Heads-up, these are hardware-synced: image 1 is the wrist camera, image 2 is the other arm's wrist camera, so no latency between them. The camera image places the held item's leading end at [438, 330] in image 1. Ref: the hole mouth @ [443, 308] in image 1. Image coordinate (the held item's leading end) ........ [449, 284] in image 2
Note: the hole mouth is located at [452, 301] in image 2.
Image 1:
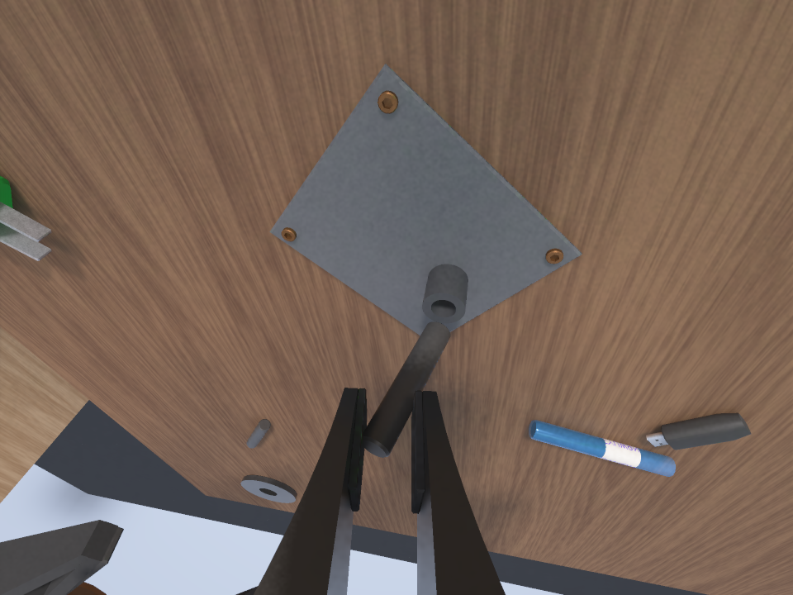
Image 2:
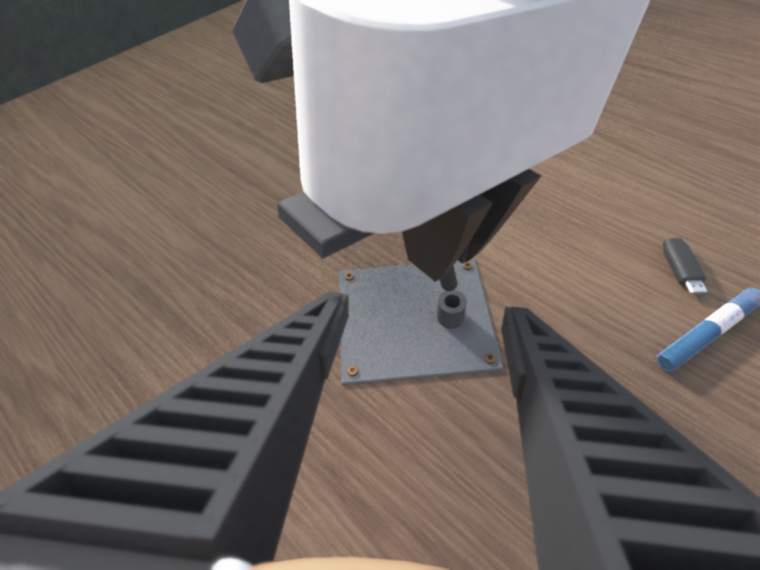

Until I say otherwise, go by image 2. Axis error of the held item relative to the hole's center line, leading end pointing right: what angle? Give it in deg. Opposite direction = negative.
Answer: 9

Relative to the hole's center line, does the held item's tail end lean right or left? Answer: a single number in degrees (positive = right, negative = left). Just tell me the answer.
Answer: -9

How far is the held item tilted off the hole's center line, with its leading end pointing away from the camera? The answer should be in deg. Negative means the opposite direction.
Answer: 13

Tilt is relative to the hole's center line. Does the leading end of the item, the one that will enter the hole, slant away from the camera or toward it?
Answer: away

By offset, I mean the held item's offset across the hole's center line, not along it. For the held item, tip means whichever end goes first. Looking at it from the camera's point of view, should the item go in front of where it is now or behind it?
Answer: front

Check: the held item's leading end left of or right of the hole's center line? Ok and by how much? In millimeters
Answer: Left, 2.3 mm
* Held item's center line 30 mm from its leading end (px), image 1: [390, 417]
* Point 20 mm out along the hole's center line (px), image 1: [435, 360]
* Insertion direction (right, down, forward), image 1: [0.19, -0.69, 0.70]
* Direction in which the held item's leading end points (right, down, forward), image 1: [0.45, -0.63, 0.63]
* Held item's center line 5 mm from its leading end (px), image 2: [448, 279]
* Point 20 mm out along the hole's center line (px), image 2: [455, 274]
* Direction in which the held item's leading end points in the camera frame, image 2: [0.24, 0.43, 0.87]
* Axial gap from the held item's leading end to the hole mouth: 11.1 mm
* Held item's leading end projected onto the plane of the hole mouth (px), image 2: [447, 298]
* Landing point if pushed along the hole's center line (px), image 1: [443, 302]
